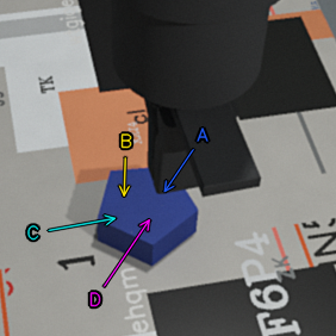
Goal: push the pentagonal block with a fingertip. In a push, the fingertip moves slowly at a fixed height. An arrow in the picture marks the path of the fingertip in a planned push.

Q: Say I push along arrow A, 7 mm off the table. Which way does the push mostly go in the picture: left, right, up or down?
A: down

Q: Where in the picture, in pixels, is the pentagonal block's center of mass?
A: (145, 212)

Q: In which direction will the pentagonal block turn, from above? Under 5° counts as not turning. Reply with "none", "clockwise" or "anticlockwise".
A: none
